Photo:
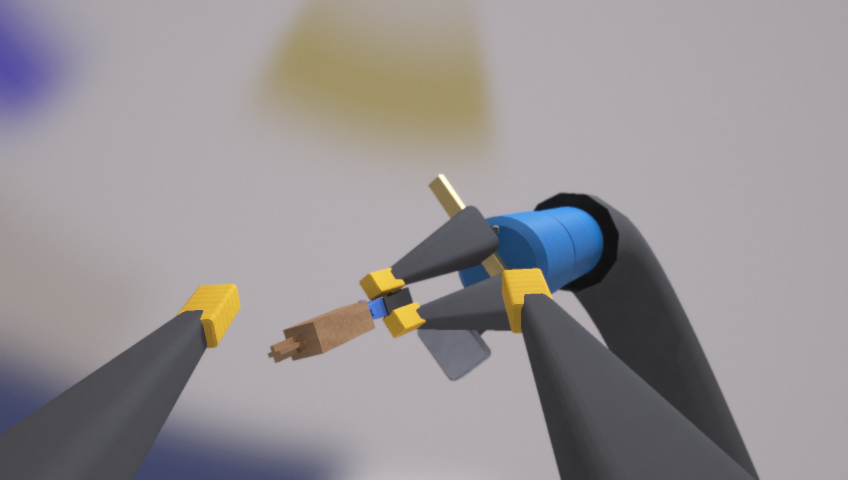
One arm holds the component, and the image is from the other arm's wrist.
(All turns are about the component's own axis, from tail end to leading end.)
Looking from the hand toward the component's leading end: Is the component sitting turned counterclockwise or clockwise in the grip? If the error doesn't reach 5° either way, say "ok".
Counterclockwise
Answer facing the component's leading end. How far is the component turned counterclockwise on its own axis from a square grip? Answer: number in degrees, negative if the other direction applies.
-20
